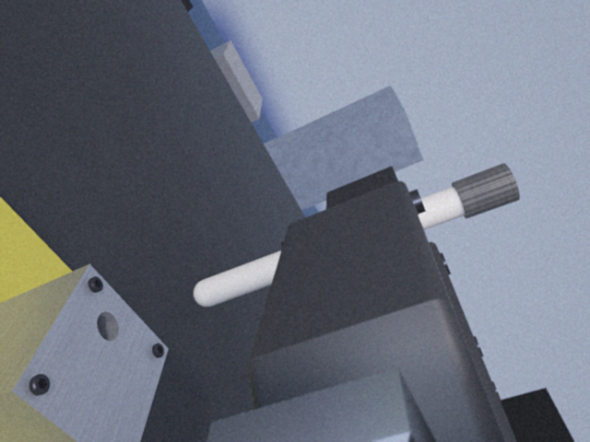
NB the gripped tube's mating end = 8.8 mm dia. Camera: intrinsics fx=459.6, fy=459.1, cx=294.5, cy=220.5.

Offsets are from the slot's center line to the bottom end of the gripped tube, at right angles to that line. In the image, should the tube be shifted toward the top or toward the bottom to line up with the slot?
Toward the top

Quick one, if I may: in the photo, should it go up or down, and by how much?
Up, 1 mm
